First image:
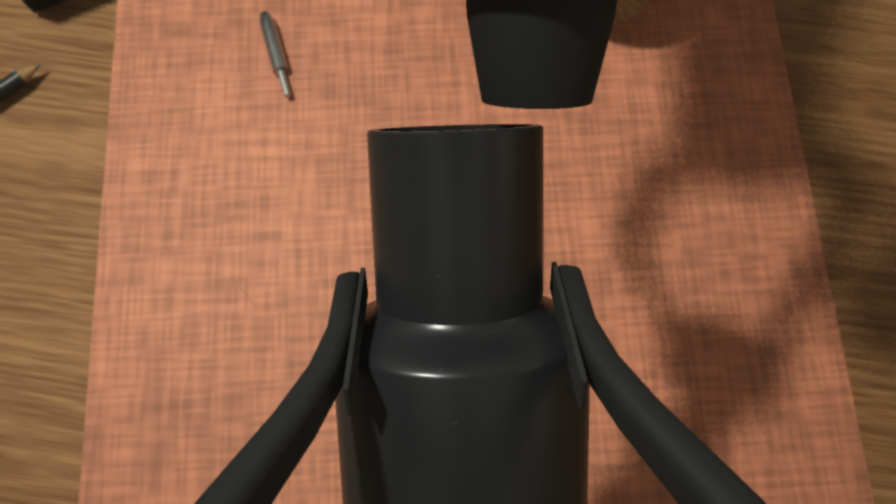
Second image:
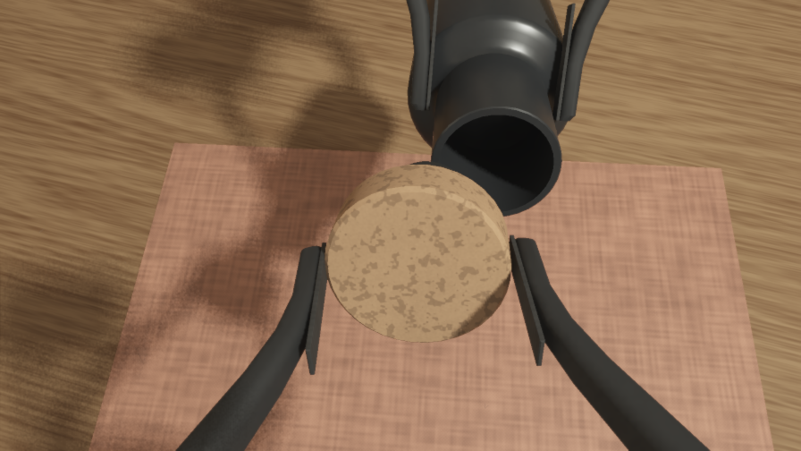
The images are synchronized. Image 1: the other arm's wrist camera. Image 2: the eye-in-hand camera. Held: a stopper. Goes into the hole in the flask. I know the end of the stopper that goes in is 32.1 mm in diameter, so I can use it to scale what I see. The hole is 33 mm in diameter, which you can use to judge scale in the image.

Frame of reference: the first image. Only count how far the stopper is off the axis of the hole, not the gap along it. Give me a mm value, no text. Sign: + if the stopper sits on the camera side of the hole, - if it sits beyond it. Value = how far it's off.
-12
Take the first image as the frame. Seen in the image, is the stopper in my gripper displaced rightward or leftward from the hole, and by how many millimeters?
Rightward, 18 mm
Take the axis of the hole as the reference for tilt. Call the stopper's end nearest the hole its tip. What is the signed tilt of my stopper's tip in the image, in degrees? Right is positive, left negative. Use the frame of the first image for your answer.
-2°
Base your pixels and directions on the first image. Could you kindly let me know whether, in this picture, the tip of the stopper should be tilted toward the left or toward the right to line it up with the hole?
The tip should be tilted toward the right.
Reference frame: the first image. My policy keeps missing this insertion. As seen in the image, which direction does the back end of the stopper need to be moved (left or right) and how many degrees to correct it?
Left, 2 degrees
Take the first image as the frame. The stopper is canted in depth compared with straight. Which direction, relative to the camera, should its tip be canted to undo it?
Toward the camera
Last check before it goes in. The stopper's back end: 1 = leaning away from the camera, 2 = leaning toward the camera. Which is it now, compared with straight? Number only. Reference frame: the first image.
2
